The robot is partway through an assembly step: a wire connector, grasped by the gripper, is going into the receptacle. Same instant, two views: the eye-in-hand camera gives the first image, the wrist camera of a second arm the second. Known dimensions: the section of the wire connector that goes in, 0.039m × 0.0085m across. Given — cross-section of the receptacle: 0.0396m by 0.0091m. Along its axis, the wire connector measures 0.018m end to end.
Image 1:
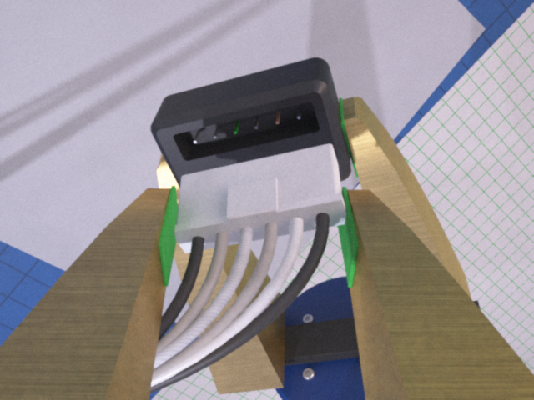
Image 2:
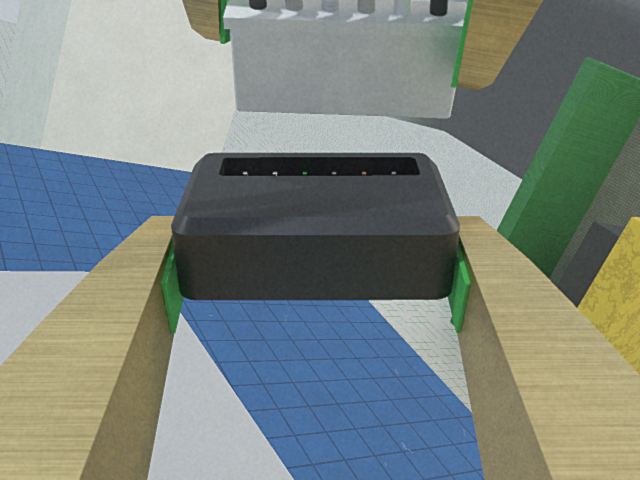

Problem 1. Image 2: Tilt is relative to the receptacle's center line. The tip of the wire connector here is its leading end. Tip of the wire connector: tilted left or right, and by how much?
Left by 2°
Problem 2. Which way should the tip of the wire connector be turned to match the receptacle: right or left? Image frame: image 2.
Right
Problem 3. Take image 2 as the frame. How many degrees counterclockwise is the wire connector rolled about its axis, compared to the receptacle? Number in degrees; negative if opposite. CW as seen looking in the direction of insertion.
-1
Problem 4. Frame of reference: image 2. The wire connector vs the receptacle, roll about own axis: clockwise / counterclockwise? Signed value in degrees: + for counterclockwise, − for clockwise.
-1
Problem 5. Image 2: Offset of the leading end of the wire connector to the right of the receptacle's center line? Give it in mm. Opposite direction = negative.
4.4
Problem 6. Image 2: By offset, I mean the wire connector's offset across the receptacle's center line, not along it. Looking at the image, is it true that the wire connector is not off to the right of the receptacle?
No
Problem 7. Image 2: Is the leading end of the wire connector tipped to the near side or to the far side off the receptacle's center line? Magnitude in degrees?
Far side, 14 degrees
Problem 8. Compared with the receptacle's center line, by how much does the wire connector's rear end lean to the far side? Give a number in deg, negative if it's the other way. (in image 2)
-14
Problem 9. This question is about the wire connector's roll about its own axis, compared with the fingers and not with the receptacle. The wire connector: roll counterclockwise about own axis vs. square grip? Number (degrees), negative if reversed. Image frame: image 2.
18
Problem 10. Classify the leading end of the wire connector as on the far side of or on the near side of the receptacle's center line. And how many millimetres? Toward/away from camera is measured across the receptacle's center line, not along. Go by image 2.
Near side, 3.3 mm
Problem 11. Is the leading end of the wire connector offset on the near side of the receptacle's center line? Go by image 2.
Yes
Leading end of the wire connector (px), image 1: [258, 170]
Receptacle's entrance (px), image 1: [245, 133]
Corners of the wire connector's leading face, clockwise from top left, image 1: [180, 175], [331, 142], [338, 165], [193, 195]
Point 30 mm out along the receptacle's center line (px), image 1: [229, 202]
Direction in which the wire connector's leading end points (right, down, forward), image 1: [-0.01, -0.78, 0.63]
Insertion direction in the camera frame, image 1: [0.08, -0.62, 0.78]
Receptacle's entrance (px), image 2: [319, 166]
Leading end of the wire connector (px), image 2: [342, 103]
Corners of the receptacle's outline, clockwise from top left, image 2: [223, 157], [415, 157], [421, 175], [218, 175]
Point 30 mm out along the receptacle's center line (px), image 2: [319, 11]
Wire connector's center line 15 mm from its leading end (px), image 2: [347, 26]
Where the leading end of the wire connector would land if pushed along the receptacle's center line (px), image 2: [341, 173]
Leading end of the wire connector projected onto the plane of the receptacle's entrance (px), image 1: [263, 139]
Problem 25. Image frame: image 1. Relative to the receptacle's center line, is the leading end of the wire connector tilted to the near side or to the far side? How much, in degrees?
Near side, 11 degrees
